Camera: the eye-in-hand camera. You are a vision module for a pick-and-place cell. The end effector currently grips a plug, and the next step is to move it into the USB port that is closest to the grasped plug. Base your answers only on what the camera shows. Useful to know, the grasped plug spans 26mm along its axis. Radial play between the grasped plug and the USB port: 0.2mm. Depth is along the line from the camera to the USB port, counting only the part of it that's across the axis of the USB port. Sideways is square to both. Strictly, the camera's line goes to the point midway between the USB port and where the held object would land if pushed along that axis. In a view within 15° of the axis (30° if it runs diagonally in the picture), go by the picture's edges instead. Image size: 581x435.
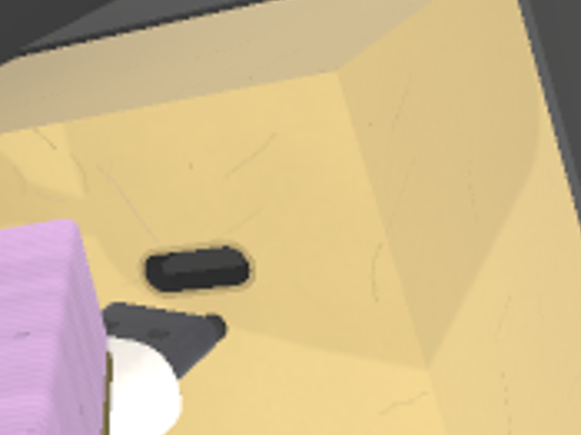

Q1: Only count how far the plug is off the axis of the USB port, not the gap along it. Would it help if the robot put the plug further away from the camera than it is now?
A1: Yes
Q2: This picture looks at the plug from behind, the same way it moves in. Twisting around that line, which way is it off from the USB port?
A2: Clockwise.
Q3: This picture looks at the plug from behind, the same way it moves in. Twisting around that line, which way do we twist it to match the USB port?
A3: Counterclockwise.
